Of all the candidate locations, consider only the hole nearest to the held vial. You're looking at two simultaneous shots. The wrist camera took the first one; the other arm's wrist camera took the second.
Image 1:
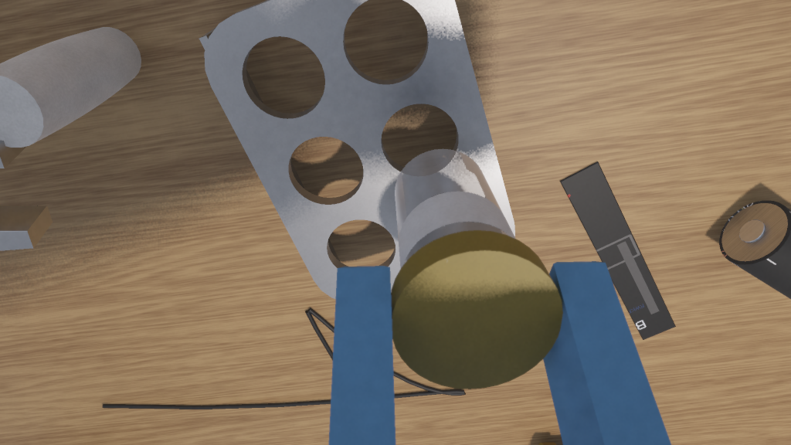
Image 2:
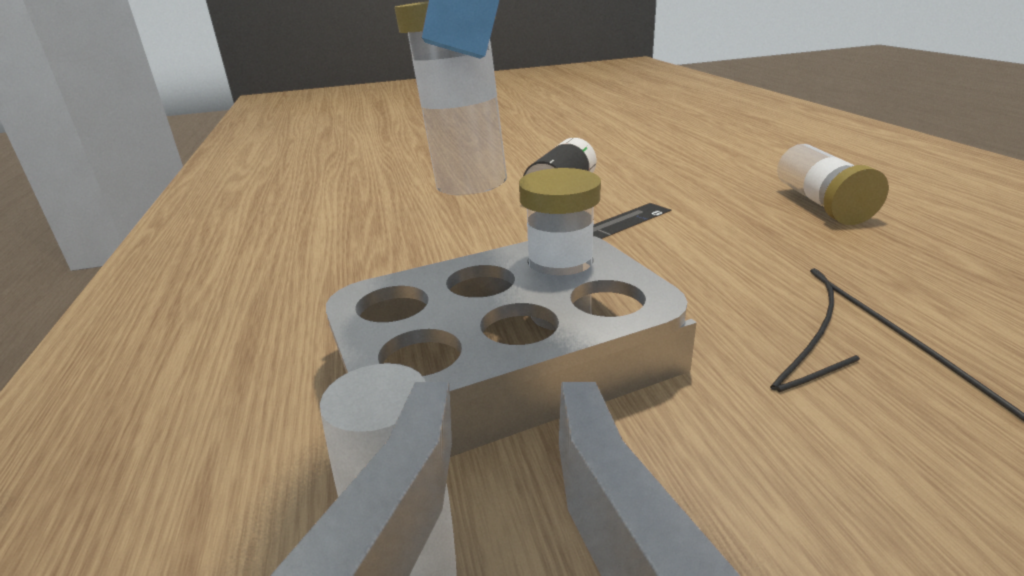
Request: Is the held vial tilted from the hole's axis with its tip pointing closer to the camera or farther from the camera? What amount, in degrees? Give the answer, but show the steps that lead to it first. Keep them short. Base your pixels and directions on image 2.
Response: If it were straight, the held vial would be seen about 71° from end-on
It's seen about 73° from end-on
Its back end leans 73 - 71 = 2° farther from the camera, so its tip points closer to the camera
Answer: Closer, 2°
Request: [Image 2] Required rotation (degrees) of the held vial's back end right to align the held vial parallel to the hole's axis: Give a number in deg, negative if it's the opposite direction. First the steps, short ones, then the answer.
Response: Tip at (472, 184)
50 mm back along its center line: (451, 52)
If it were straight, that would be at (460, 52)
The difference has a component of 9.2 px left
At about 2.75 px/mm, that's 9.2 / 2.75 = 3.3 mm
Its back end leans asin(3.3 / 50) = 4° that way, so its tip points right
Answer: 4
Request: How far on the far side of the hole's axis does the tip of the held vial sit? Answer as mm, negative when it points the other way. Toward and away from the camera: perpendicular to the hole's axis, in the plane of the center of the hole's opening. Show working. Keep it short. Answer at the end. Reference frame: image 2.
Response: Image 2: tip at (472, 184), hole at (480, 280)
Image 1: tip at (440, 191), hole at (419, 141)
Let g be the gap along the axis, d the offset away from image 2's camera, and s the offset to the right in image 2
s ≈ -0.1 mm
In image 2 it looks 39.2 mm out along the axis: 0.88 g + 0.47 d = 39.2
In image 1 it looks 4.3 mm across the axis (right is positive): 0.99 d - 0.16 s = 4.3
Solving: g = 42.2 mm, d = 4.3 mm
Answer: 4.3
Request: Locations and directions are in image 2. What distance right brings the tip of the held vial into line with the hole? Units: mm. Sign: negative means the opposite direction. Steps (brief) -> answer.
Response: Tip at (472, 184), hole at (480, 280)
Gap along the axis ≈ 42.0 mm
Pushed straight in, it lands at (479, 275)
Its miss has a component of 0.2 px left
Scale that way ≈ 2.29 px/mm
Offset = 0.2 / 2.29 = 0.1 mm
Answer: 0.1
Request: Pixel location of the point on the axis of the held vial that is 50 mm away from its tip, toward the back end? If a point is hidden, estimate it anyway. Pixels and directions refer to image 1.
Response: (463, 277)
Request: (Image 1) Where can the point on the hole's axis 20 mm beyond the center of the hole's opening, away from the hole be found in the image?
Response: (422, 162)
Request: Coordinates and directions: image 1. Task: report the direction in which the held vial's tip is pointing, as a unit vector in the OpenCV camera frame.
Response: [-0.03, -0.45, 0.89]
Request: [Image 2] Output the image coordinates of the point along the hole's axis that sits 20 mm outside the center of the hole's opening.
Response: (476, 238)
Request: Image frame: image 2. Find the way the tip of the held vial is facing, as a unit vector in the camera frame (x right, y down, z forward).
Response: [0.12, 0.87, 0.47]
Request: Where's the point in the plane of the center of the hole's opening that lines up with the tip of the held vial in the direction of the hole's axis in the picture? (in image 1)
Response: (431, 141)
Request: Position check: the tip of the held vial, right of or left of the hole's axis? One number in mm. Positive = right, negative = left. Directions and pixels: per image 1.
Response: 4.3
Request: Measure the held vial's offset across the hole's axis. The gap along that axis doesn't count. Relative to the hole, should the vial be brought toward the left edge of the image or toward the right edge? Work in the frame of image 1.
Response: It should be brought toward the left edge.
